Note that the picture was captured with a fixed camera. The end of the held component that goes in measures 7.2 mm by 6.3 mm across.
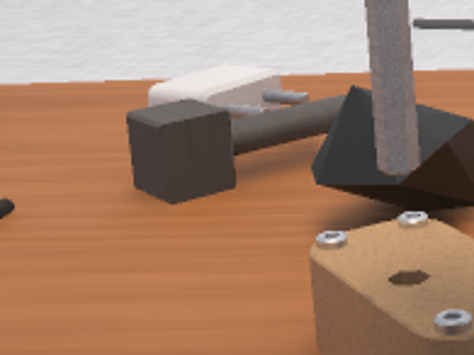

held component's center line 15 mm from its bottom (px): (392, 84)
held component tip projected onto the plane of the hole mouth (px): (407, 277)
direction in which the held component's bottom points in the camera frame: [0.05, 0.98, 0.19]
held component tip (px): (399, 169)
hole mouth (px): (408, 278)
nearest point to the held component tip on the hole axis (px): (400, 170)
